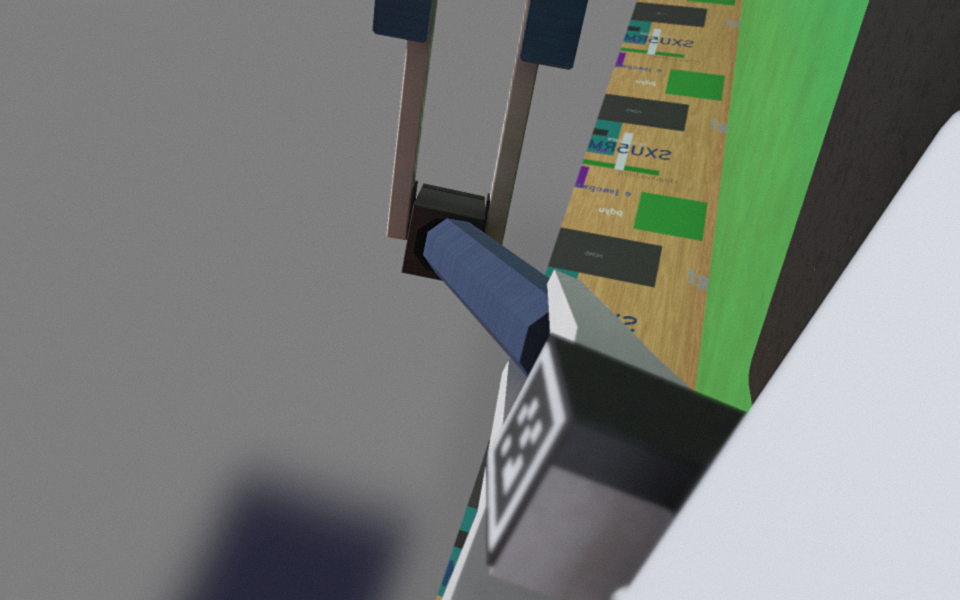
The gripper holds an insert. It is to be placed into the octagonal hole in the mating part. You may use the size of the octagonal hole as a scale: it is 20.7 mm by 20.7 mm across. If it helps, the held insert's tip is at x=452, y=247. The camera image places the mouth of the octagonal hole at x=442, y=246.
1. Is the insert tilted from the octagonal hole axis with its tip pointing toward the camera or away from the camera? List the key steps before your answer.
Tip at x=452, y=247
50 mm back along its center line: x=497, y=288
If it were straight, that would be at x=444, y=295
The difference has a component of 14.1 px toward the camera
At about 3.23 px/mm, that's 14.1 / 3.23 = 4.4 mm
Its rear end leans asin(4.4 / 50) = 5° that way, so its tip points away from the camera
Answer: away

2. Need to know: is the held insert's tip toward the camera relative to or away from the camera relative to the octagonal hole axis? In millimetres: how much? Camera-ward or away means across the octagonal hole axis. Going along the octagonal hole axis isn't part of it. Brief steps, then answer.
Tip at x=452, y=247, octagonal hole at x=442, y=246
Gap along the axis ≈ 6.4 mm
Pushed straight in, it lands at x=453, y=242
Its miss has a component of 5.9 px toward the camera
Scale that way ≈ 2.58 px/mm
Offset = 5.9 / 2.58 = 2.3 mm
Answer: toward, 2.3 mm
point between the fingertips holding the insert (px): x=540, y=325
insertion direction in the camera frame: [0.00, -0.36, 0.93]
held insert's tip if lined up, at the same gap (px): x=441, y=251
